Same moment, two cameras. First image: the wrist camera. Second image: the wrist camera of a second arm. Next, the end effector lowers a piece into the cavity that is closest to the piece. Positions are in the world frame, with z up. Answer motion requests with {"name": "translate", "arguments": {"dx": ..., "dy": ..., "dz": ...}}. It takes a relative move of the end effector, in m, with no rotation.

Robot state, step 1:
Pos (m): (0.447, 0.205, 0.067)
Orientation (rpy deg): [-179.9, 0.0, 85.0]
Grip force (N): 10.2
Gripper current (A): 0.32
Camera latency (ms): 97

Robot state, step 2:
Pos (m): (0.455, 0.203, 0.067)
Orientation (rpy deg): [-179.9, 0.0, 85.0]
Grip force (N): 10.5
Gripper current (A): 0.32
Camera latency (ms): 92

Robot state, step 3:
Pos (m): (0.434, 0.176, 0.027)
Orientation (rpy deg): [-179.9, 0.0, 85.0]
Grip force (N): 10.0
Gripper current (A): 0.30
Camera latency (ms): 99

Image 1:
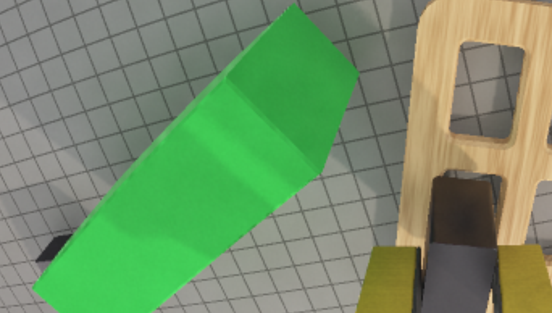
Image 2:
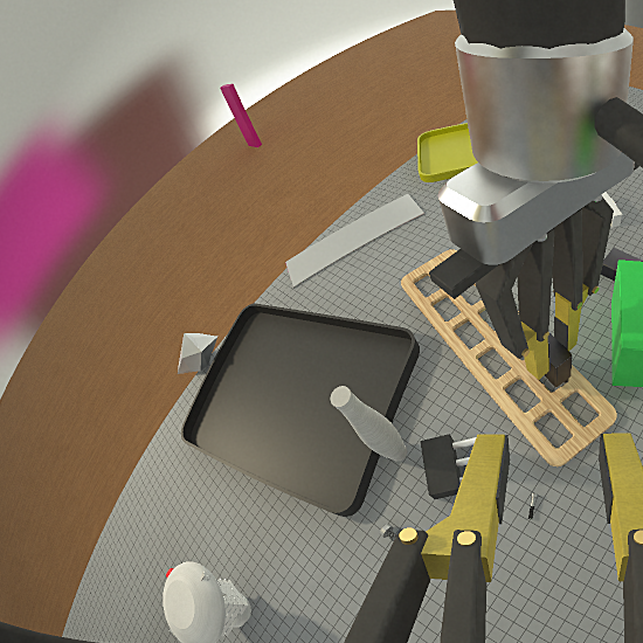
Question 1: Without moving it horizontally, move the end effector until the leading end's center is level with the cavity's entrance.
{"name": "translate", "arguments": {"dx": 0.000, "dy": 0.000, "dz": -0.003}}
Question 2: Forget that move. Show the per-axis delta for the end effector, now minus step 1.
(-0.013, -0.029, -0.040)
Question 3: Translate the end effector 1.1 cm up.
{"name": "translate", "arguments": {"dx": 0.000, "dy": 0.000, "dz": 0.011}}
